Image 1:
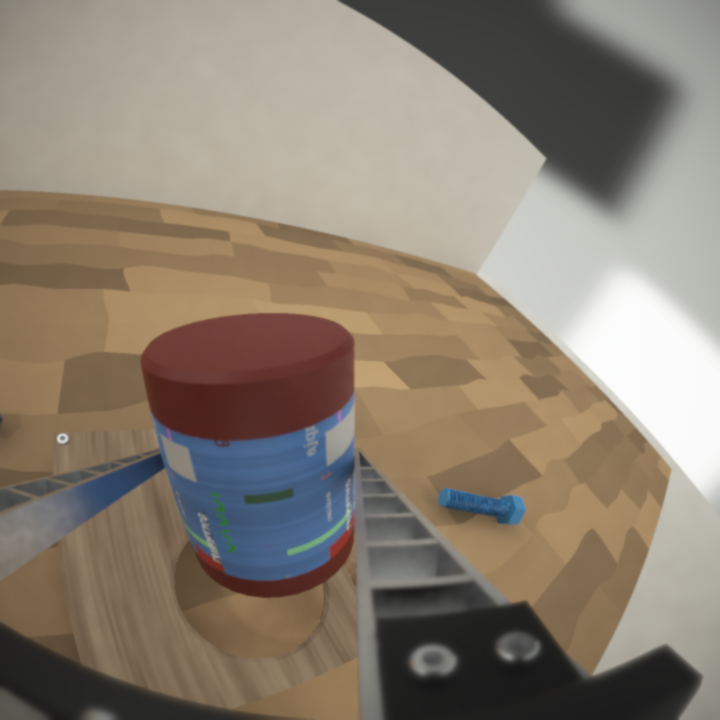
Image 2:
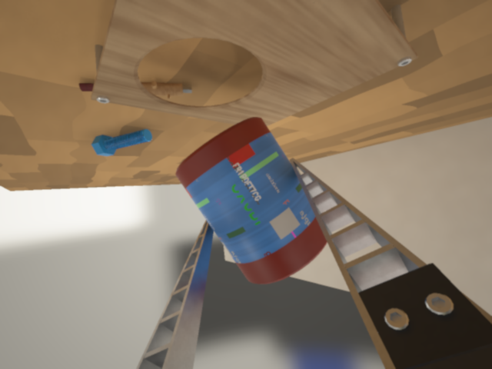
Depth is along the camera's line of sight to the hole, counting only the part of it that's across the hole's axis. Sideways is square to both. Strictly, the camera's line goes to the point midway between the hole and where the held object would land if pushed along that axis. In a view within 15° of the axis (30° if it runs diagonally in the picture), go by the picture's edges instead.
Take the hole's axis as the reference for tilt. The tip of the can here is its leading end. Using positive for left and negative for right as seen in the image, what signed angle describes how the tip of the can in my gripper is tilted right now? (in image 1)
-28°
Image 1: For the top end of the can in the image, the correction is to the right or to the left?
right
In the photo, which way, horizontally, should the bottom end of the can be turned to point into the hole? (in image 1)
Left
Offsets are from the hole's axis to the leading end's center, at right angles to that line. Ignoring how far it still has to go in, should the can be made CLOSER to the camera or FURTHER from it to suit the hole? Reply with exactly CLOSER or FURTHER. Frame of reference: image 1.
CLOSER
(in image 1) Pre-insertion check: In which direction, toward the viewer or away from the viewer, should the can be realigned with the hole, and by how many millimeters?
Toward the viewer, 10 mm
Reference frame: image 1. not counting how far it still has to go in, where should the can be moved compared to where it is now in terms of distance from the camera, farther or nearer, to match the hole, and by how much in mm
nearer, 10 mm
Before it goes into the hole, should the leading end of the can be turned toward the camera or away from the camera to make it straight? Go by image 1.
away
